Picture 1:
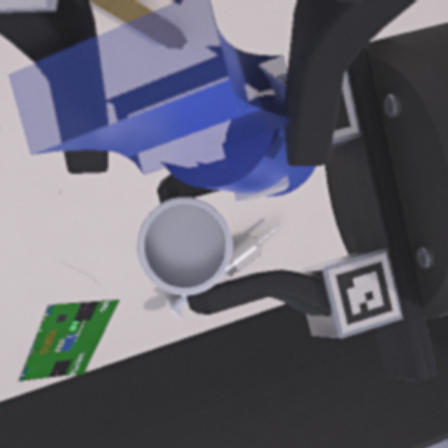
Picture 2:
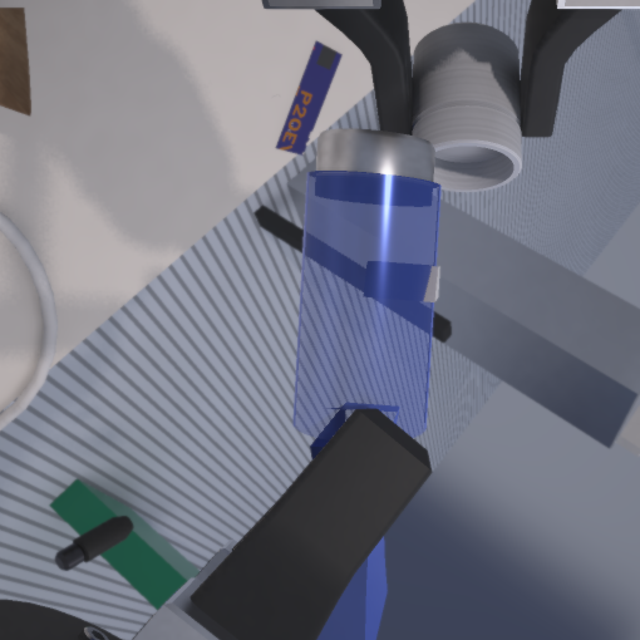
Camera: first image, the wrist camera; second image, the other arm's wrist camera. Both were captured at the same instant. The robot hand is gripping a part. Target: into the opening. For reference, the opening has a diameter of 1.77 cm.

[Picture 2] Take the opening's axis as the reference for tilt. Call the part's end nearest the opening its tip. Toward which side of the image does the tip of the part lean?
Right
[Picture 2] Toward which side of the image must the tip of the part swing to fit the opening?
Left
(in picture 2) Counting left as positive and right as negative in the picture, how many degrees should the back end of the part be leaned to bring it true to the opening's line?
-4°
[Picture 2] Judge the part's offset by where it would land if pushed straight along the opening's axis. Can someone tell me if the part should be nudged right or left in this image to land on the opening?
It should be nudged right.
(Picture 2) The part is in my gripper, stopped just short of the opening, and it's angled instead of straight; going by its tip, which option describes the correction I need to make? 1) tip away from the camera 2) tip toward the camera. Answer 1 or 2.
1
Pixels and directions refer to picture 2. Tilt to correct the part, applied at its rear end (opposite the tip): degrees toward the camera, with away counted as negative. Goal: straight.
20°
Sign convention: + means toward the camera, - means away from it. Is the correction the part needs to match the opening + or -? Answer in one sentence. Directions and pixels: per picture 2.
The correction is -.
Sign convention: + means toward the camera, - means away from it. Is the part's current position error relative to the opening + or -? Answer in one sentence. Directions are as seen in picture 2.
The error is +.
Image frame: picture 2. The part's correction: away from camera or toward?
Away from the camera.
